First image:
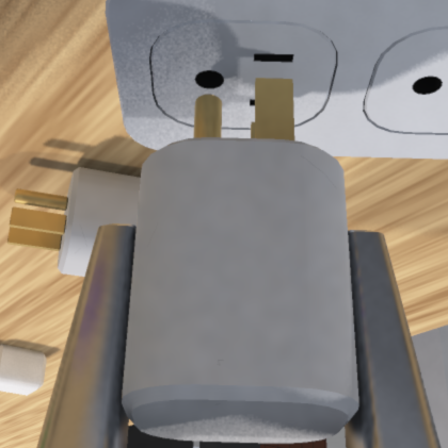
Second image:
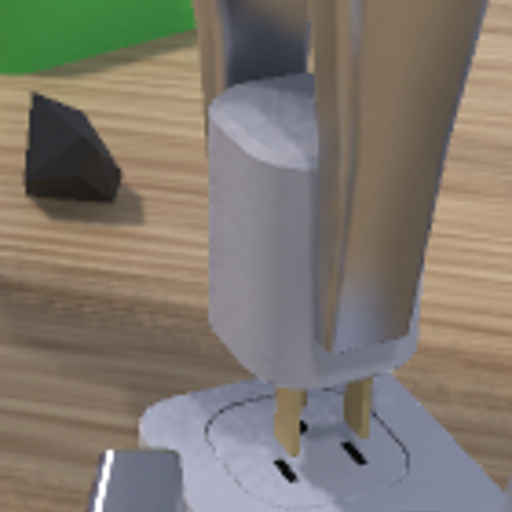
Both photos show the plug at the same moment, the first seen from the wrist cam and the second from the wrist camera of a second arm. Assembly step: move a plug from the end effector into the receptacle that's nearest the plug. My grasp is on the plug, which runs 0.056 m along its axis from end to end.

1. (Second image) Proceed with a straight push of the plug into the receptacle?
Yes. It's lined up and straight, so push it straight in.
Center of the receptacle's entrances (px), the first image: (242, 80)
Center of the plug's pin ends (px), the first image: (241, 101)
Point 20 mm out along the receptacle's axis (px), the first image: (241, 175)
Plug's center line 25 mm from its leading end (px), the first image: (240, 226)
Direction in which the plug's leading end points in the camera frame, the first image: [0.03, -0.88, 0.47]
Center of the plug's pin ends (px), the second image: (308, 422)
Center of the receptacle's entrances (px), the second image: (306, 445)
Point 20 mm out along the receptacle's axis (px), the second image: (311, 344)
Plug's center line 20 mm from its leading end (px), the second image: (312, 319)
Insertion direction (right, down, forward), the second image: [-0.04, 0.82, 0.57]
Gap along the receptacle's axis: 4.7 mm
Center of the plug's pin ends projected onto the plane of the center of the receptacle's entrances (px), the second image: (306, 445)
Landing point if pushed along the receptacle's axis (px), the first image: (241, 80)
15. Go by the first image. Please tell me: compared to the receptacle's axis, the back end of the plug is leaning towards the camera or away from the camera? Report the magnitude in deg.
0.4 degrees away
